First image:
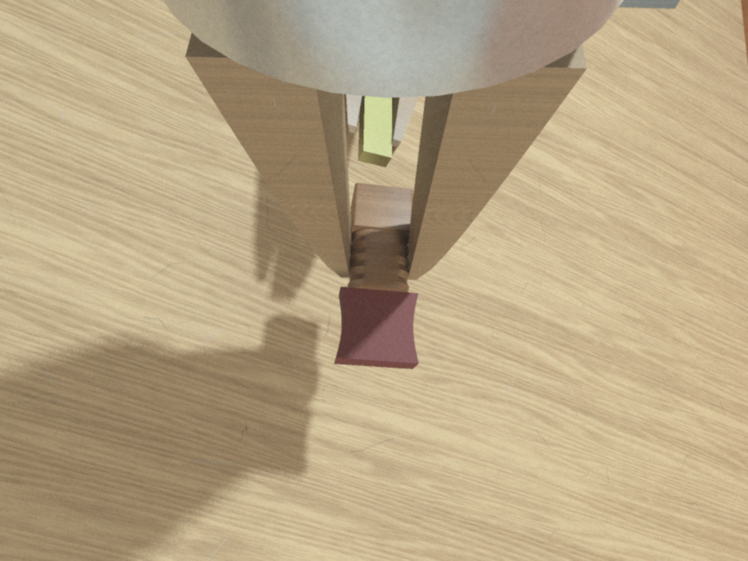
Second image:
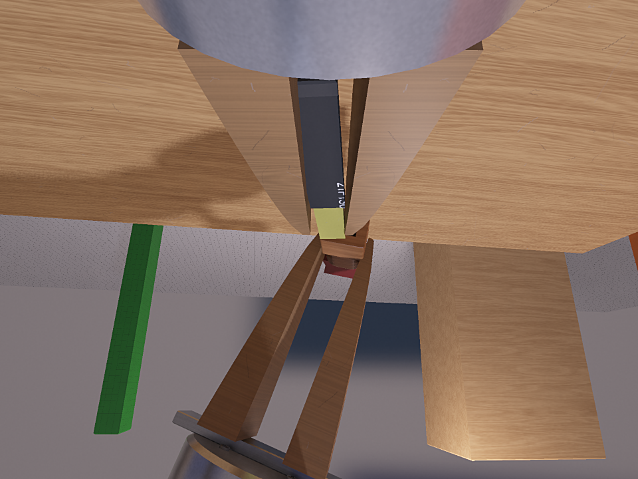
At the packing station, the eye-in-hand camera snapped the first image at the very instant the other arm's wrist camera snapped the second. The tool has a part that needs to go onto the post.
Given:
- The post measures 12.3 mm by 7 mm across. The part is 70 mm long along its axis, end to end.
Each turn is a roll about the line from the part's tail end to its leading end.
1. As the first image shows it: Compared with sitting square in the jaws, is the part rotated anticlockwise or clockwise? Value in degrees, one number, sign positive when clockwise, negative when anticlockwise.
+8
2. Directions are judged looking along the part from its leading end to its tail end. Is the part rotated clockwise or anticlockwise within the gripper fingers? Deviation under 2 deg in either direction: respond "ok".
anticlockwise
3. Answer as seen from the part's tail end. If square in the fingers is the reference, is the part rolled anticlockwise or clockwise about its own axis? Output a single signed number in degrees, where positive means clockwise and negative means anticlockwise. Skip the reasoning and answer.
+8
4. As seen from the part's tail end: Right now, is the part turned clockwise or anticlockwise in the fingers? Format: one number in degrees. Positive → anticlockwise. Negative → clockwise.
-8
